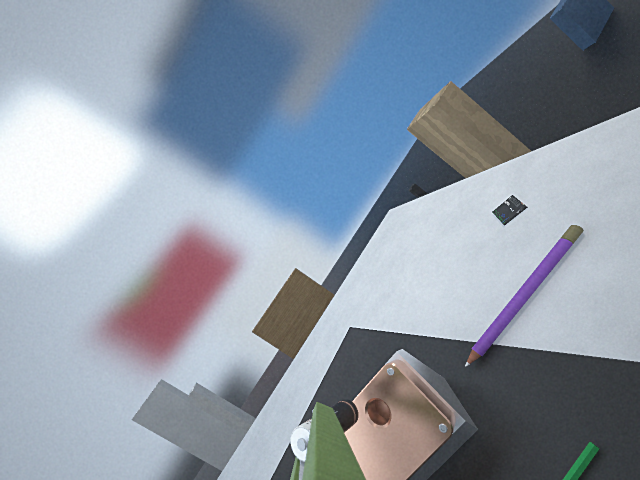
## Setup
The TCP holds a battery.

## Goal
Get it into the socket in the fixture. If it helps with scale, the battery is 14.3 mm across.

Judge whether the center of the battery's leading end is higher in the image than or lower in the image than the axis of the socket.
higher
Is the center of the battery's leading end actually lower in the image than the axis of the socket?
no
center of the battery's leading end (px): (347, 412)
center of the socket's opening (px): (377, 413)
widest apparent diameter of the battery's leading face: 27 px
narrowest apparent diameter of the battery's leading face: 21 px
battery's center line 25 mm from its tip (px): (328, 425)
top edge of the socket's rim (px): (377, 400)
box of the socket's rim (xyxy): [366, 400, 389, 426]
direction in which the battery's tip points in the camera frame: [0.51, 0.21, 0.83]
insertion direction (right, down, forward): [0.51, 0.21, 0.83]
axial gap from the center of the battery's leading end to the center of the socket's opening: 22 mm
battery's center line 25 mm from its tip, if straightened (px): (328, 425)
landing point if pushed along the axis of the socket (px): (361, 402)
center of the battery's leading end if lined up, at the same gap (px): (365, 424)
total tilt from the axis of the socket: 0°
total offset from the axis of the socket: 12 mm
